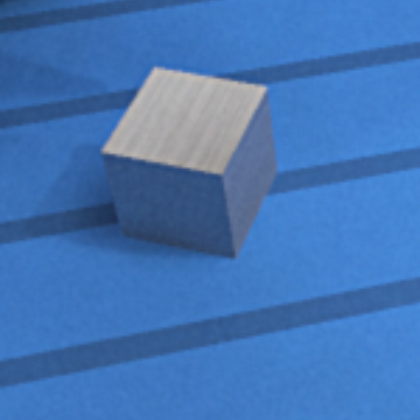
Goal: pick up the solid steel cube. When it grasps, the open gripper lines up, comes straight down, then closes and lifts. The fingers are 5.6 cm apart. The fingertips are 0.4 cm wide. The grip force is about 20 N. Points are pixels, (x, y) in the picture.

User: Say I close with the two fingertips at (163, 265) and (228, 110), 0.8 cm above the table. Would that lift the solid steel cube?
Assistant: Yes
